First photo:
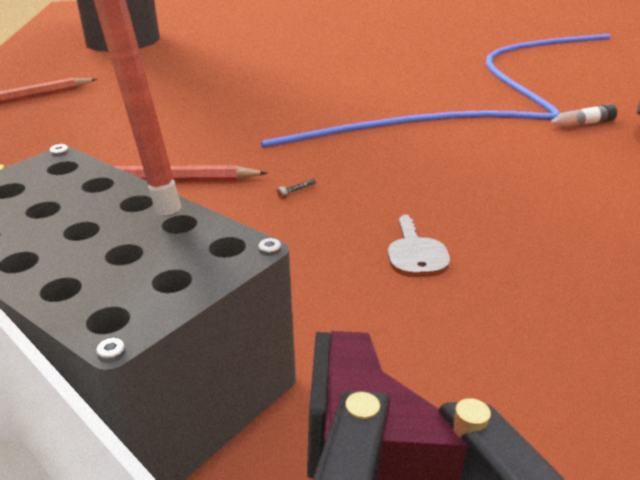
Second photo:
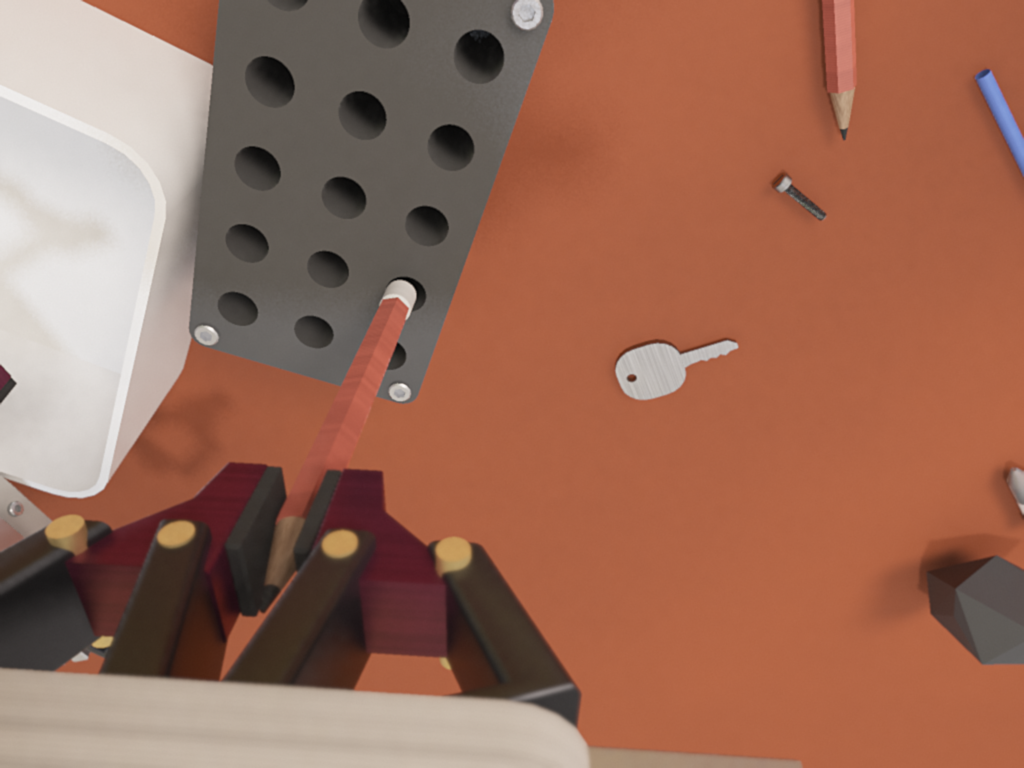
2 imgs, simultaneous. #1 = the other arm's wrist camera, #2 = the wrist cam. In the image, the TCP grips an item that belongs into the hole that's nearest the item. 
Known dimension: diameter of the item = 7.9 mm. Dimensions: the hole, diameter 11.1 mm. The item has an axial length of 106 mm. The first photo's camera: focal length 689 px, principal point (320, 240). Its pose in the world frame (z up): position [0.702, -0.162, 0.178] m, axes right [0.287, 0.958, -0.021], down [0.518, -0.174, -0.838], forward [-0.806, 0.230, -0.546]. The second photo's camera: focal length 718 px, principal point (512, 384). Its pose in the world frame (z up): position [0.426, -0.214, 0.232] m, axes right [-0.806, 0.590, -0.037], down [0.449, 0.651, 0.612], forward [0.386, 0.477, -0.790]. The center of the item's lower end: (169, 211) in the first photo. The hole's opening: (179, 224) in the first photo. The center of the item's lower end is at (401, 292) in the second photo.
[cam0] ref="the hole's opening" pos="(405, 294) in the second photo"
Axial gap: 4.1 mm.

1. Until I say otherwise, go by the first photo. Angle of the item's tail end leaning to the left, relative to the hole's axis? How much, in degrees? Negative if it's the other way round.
+5.7
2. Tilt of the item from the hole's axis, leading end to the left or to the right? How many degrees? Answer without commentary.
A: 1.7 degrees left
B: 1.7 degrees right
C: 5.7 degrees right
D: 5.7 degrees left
C
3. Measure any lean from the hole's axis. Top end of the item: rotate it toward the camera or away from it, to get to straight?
Toward
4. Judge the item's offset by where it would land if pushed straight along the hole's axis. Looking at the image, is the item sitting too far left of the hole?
Yes
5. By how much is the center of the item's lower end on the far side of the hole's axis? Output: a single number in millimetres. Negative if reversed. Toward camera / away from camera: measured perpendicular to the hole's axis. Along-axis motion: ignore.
+1.5
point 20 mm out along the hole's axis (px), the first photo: (170, 166)
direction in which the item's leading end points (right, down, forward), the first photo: [0.13, 0.85, 0.52]
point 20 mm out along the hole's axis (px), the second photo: (393, 336)
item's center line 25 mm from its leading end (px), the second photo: (382, 337)
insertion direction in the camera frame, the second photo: [0.04, -0.61, 0.79]
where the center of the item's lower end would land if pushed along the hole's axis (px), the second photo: (404, 285)
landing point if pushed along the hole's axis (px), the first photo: (171, 223)
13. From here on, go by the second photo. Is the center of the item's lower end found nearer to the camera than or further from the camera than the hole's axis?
nearer
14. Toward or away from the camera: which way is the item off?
Toward the camera
